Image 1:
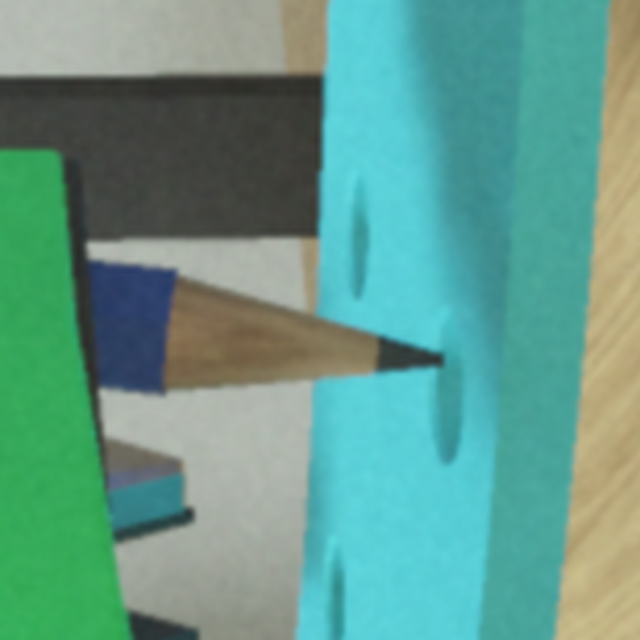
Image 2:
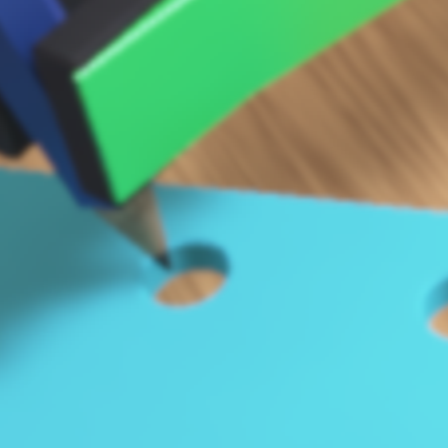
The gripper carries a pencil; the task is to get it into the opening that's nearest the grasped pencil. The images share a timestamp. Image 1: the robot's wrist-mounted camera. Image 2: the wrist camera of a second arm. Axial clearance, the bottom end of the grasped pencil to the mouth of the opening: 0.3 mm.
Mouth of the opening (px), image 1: [445, 386]
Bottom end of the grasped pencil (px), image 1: [444, 360]
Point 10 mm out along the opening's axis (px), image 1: [314, 391]
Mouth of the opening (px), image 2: [184, 272]
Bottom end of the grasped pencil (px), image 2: [168, 267]
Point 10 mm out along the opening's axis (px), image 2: [167, 217]
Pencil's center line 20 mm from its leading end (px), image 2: [112, 179]
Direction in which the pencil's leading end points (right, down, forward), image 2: [0.15, 0.51, 0.85]
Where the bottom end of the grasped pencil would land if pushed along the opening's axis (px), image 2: [168, 269]
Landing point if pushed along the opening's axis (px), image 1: [448, 360]
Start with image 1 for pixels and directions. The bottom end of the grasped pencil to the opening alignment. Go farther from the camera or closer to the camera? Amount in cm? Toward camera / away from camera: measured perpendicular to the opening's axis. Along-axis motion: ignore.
0.1 cm farther
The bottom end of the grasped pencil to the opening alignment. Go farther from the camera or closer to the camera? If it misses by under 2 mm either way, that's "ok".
ok
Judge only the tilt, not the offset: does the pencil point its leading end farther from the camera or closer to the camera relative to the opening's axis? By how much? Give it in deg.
10° closer
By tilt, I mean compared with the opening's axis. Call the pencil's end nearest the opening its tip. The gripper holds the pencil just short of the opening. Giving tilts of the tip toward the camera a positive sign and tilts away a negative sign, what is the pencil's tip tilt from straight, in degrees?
+10°
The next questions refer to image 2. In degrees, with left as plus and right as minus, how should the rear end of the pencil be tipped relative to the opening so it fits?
-9°
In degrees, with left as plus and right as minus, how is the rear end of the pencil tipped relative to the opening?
+9°
